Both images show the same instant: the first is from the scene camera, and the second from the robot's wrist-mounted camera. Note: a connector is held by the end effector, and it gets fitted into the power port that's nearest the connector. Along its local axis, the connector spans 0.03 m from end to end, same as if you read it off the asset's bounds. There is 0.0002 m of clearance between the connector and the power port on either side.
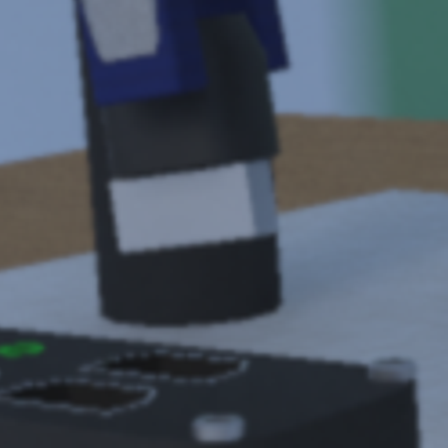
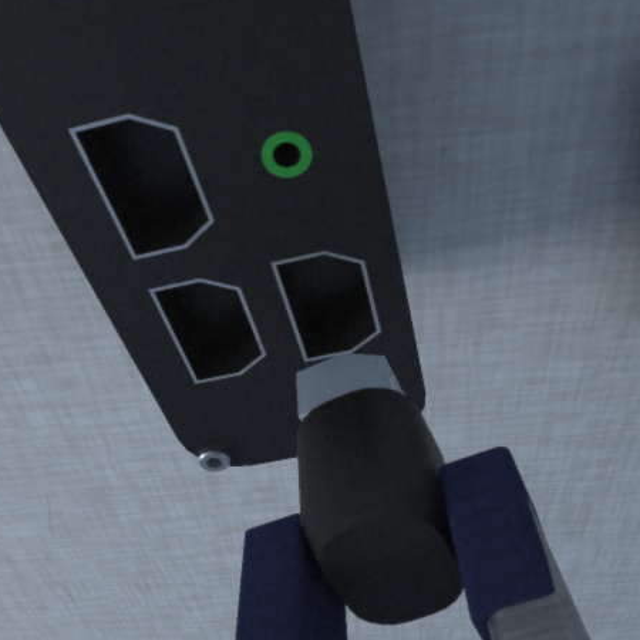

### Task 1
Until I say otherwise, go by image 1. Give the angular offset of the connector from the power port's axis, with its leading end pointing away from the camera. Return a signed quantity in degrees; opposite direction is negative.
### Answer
-7
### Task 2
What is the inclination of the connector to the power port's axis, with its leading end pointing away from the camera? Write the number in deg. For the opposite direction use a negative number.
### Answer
-7
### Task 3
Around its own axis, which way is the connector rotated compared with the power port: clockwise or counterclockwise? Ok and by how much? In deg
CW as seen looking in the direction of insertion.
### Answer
Counterclockwise, 12°
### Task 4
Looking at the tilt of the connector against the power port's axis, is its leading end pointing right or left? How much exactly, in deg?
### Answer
Right, 5°
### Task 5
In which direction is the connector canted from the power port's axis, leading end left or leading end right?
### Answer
Right
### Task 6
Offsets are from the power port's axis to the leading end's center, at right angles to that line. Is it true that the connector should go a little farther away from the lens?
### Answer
Yes
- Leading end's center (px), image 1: [207, 240]
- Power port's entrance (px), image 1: [172, 366]
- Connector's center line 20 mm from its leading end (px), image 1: [185, 98]
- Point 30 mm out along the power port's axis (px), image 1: [156, 154]
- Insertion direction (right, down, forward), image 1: [0.09, 0.99, 0.09]
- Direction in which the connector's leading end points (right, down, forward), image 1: [0.15, 0.99, -0.04]
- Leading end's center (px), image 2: [363, 405]
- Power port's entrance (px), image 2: [330, 306]
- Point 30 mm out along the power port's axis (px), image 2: [344, 450]
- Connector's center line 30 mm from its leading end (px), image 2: [392, 571]
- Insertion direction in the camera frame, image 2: [-0.03, -0.65, 0.76]
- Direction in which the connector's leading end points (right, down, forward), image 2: [-0.04, -0.54, 0.84]
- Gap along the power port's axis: 17.7 mm
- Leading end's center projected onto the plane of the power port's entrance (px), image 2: [353, 327]
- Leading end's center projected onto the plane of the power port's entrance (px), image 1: [216, 365]
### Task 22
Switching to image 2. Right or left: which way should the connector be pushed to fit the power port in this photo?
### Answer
It should be pushed to the left.
